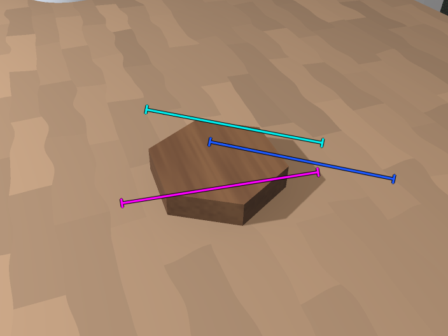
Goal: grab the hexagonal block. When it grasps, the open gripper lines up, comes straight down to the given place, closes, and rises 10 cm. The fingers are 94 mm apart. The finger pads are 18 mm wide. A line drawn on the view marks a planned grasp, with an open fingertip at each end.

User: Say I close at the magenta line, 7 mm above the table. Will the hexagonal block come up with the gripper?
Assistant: Yes.
